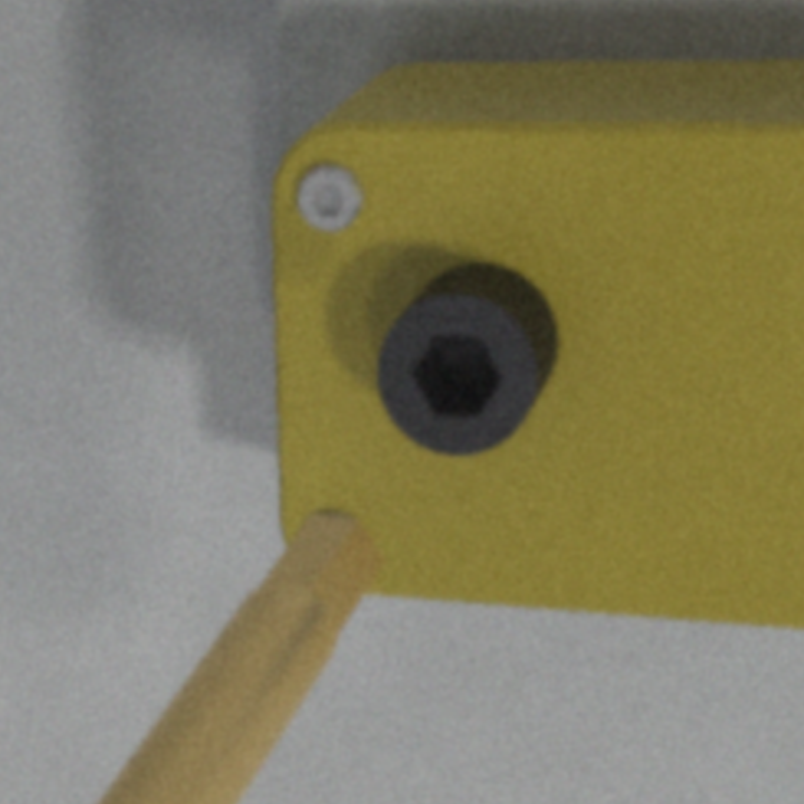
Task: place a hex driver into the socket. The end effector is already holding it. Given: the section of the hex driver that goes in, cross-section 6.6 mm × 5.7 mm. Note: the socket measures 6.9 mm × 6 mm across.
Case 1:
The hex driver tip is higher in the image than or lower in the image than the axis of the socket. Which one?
lower

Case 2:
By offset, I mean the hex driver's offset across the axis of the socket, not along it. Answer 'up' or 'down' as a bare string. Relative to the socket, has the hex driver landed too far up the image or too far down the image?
down

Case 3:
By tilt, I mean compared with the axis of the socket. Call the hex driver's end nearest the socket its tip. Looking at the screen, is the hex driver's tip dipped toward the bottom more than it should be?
No

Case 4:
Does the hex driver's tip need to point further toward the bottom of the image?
Yes

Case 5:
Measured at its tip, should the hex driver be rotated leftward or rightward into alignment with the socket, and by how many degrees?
Leftward, 2.9°

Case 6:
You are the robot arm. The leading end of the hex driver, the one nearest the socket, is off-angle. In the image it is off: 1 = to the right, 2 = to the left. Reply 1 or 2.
1

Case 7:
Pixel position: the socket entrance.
(455, 377)

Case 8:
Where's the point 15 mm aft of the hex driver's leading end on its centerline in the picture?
(259, 670)

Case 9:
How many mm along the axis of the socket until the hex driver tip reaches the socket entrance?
34 mm

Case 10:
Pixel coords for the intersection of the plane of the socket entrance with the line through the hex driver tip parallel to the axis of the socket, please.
(455, 388)
